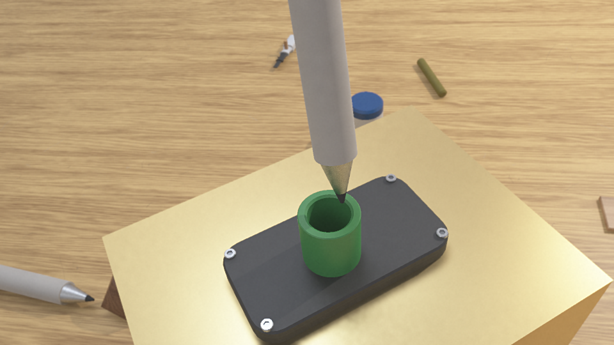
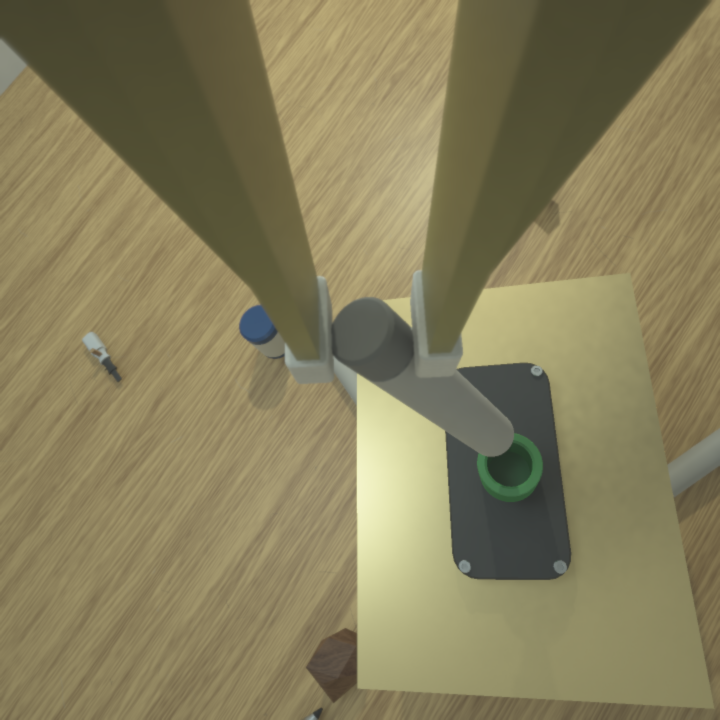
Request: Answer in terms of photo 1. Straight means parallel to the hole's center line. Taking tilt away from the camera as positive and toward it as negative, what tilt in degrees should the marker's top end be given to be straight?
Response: -15°
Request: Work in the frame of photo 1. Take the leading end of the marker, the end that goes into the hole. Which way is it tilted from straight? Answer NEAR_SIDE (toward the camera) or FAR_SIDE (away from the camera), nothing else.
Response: NEAR_SIDE
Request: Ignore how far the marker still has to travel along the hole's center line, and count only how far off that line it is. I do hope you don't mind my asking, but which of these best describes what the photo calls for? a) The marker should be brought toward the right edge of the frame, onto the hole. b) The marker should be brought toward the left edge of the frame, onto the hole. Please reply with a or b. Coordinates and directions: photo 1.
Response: b
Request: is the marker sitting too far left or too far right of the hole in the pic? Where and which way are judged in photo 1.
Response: too far right
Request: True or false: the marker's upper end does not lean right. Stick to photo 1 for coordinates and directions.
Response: true
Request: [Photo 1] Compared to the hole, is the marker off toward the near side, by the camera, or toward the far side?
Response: Toward the far side, 3 mm.
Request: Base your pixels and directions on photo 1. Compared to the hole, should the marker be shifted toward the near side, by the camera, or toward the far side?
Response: Toward the near side, 3 mm.
